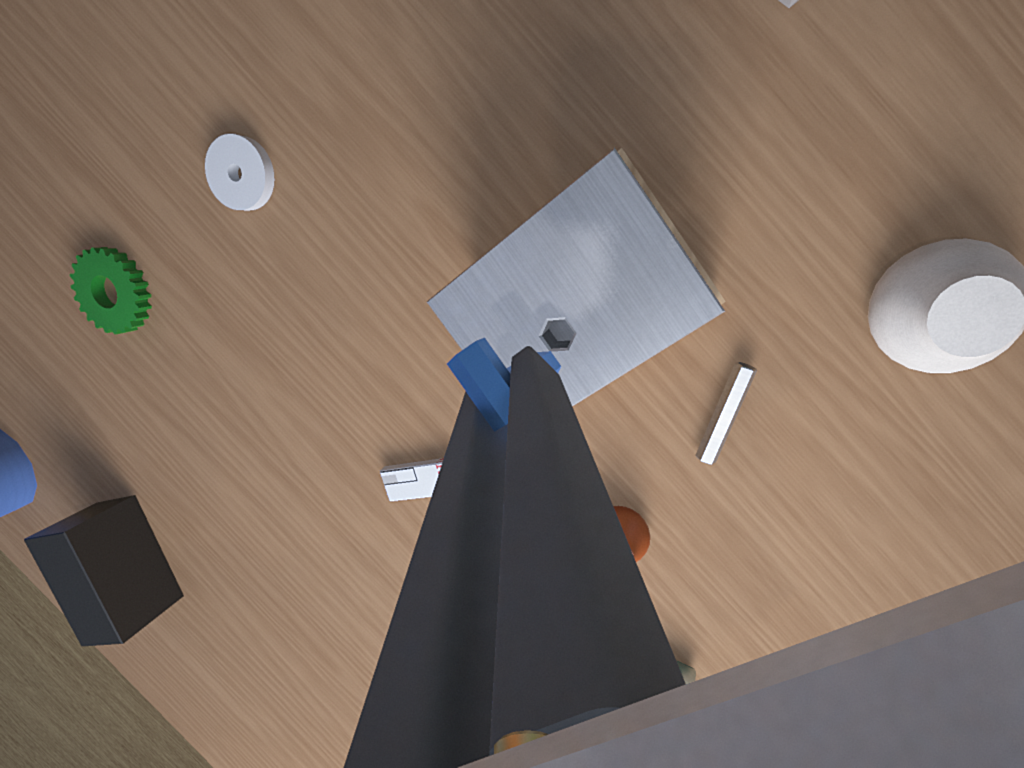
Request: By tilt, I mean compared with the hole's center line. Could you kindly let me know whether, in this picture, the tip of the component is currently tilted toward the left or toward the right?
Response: The tip is tilted toward the right.
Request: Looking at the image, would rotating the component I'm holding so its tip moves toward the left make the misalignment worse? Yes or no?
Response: No
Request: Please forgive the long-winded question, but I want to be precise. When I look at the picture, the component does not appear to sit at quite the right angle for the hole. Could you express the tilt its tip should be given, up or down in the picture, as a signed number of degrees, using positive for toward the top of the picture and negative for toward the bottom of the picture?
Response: +4°
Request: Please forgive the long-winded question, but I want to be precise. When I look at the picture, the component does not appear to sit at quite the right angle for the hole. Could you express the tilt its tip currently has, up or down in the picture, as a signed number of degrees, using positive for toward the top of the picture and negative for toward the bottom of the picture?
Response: -4°
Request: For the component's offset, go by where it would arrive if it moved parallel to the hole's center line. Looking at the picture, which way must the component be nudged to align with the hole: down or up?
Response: Up
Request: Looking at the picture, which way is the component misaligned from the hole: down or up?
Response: Down
